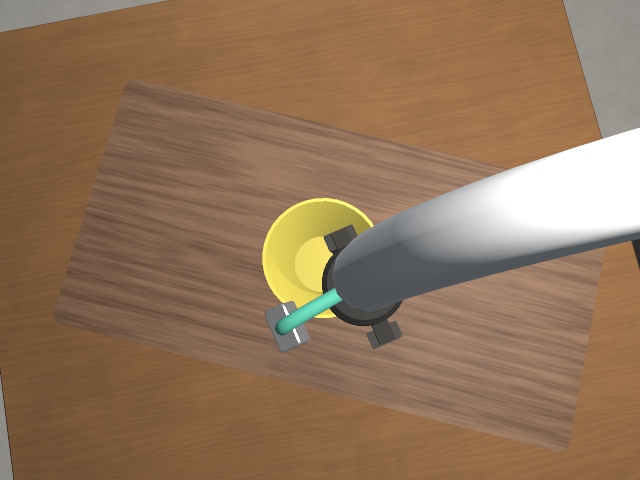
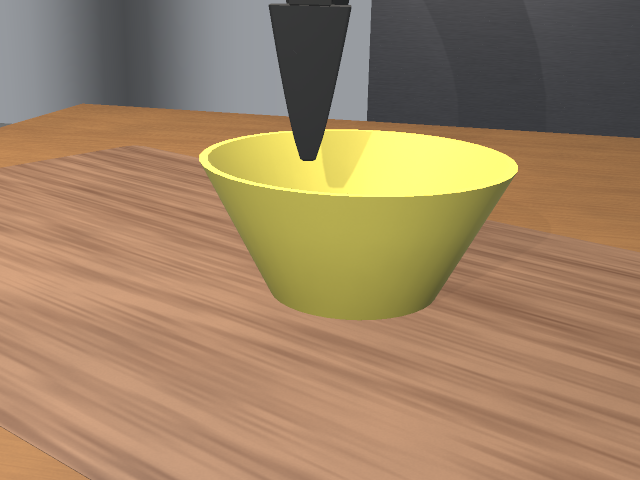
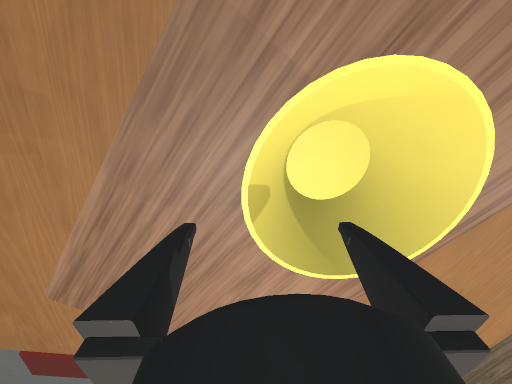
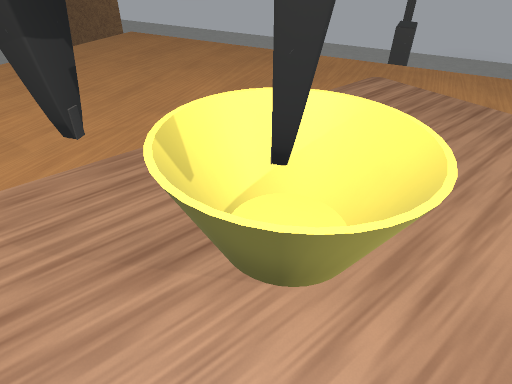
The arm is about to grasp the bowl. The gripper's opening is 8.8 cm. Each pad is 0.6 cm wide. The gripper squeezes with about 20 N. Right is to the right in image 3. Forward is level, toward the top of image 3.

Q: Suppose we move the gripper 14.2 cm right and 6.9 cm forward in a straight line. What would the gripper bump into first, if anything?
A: The bowl
